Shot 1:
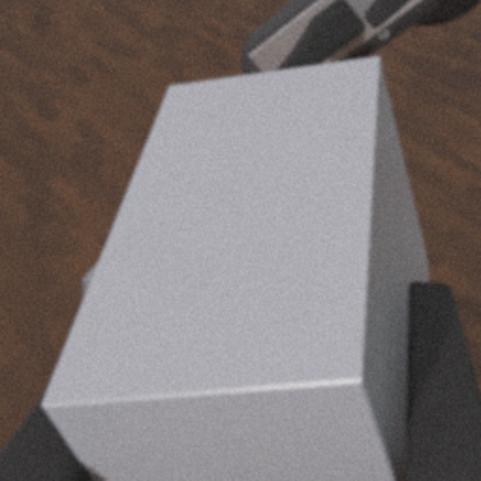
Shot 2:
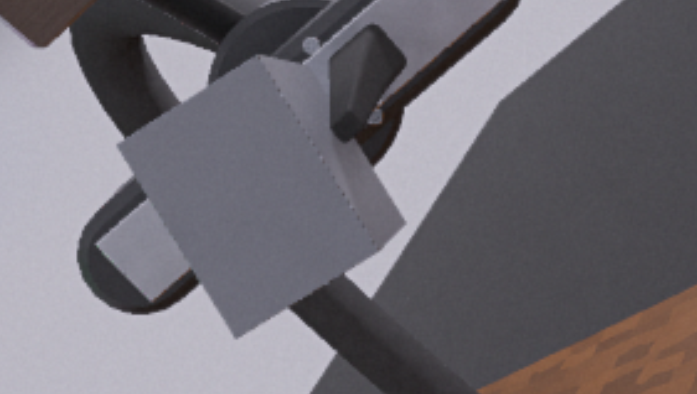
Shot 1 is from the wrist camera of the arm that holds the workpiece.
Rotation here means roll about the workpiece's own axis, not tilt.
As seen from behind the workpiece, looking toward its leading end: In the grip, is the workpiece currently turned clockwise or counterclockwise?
counterclockwise
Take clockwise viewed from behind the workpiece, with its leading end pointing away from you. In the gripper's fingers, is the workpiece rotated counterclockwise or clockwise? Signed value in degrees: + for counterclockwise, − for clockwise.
+9
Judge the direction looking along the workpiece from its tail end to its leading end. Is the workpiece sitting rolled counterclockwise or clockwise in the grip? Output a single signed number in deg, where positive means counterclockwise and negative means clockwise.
+9
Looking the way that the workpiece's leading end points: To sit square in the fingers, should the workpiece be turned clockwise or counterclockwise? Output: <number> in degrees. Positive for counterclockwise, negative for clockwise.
-9
